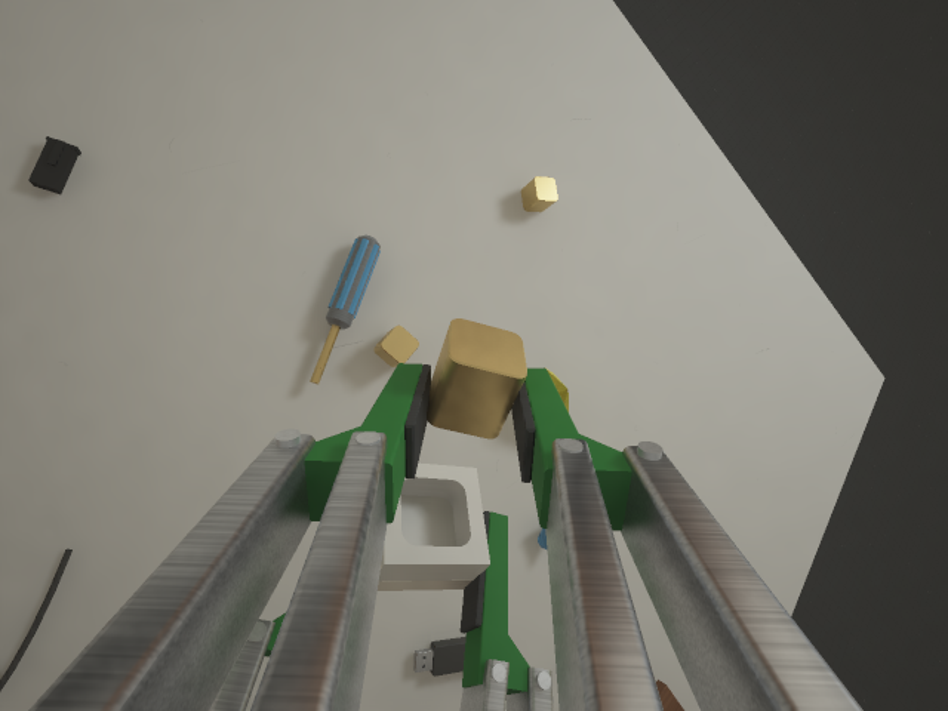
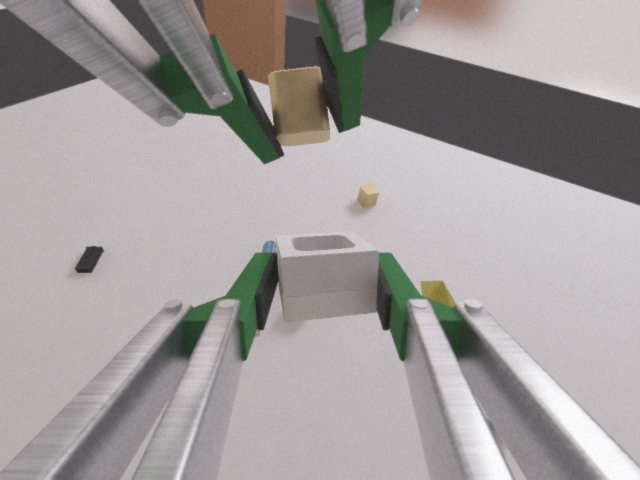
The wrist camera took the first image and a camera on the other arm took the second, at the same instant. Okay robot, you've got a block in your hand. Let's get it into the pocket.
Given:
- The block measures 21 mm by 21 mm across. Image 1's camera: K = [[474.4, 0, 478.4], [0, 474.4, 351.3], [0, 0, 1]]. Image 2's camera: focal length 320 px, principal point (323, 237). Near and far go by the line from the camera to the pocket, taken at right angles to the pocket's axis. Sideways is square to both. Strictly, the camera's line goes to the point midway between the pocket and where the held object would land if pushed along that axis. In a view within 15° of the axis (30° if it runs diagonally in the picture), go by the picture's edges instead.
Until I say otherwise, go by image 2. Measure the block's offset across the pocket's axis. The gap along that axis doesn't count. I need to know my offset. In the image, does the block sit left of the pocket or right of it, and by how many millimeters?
Left of it, 6.1 mm
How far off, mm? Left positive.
6.1 mm
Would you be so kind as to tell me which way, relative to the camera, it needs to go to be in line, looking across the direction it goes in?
Toward the camera
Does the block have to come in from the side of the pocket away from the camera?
Yes
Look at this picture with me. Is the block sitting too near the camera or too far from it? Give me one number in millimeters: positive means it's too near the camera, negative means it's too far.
-11.3 mm
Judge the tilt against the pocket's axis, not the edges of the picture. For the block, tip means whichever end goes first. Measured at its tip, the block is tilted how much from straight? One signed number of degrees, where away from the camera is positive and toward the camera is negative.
-9°
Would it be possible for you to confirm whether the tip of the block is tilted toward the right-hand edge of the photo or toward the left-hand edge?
It is tilted toward the right-hand edge.
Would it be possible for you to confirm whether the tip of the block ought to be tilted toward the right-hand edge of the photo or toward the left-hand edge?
It ought to be tilted toward the left-hand edge.
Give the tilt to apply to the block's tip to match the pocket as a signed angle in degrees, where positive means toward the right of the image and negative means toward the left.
-5°
